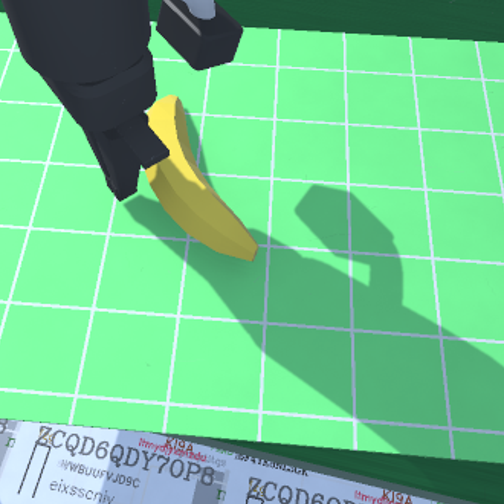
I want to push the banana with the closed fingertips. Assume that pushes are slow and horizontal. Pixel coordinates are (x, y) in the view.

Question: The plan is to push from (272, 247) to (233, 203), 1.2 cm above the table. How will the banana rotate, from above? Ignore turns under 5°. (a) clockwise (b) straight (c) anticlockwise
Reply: b
